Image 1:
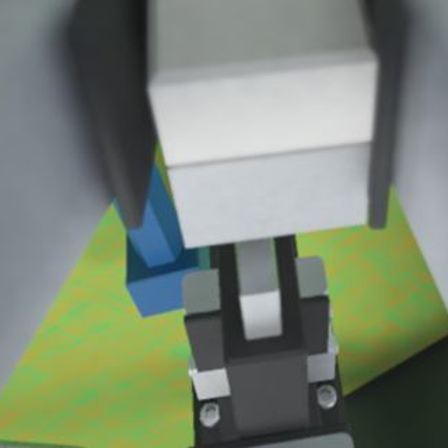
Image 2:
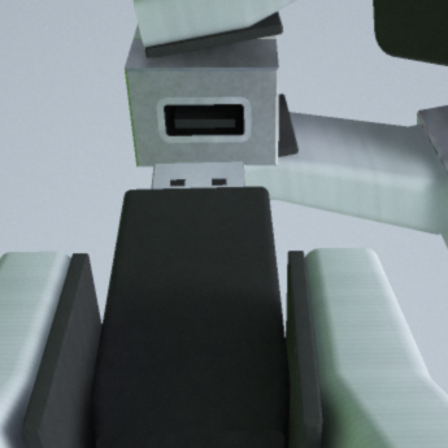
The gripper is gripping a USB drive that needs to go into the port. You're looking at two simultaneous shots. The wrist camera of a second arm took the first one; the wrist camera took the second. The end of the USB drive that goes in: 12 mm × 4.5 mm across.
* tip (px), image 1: [254, 244]
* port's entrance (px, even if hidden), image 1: [263, 128]
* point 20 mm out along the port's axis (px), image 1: [270, 227]
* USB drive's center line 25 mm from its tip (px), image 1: [263, 334]
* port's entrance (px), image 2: [204, 120]
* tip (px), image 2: [200, 177]
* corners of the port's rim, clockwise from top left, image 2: [163, 104], [244, 103], [244, 135], [166, 136]
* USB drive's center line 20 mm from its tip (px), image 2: [198, 259]
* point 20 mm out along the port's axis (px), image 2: [199, 180]
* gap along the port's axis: 23 mm
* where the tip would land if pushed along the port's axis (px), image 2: [205, 107]
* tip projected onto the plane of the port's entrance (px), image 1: [242, 133]
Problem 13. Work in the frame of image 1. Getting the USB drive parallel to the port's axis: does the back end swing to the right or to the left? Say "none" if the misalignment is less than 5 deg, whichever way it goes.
none
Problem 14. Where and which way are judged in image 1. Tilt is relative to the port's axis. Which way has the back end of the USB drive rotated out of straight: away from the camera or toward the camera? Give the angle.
Toward the camera, 2°
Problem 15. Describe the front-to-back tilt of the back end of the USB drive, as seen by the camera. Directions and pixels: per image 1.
Leaning toward the camera
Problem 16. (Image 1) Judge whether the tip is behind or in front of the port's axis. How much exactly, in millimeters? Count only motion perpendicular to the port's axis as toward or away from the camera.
0 mm
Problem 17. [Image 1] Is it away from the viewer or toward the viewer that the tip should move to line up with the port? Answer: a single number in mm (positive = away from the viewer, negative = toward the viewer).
0
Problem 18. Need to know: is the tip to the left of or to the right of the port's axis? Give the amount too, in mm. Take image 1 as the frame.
2 mm left
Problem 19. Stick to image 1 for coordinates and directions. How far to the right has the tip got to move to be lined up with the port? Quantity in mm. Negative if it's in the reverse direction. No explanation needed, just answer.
2
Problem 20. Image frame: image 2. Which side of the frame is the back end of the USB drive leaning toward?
Right
